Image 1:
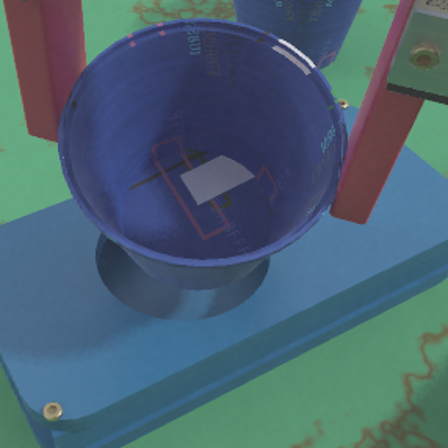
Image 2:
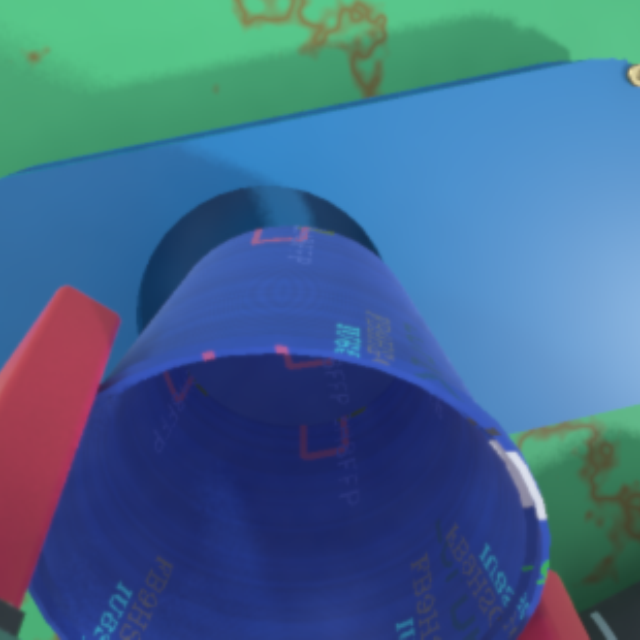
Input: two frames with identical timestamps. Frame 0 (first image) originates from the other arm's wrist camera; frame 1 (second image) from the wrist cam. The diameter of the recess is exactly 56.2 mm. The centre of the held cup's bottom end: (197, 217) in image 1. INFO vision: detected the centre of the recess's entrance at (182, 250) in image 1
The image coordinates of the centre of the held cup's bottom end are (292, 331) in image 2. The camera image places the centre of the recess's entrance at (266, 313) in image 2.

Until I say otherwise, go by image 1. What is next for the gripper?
Swing the held cup's rear end 19° away from the viewer, pivoting on its leading end. Move the held cup 4 mm to the left. Then slide it straight in.
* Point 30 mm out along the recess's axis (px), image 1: (182, 181)
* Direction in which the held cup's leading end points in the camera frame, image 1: [0.00, 0.39, 0.92]
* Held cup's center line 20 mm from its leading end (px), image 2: (288, 406)
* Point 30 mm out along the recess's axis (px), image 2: (270, 370)
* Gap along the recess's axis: 13 mm
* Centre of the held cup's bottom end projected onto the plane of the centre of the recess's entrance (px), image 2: (288, 310)
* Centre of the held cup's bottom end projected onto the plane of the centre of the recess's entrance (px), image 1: (196, 245)
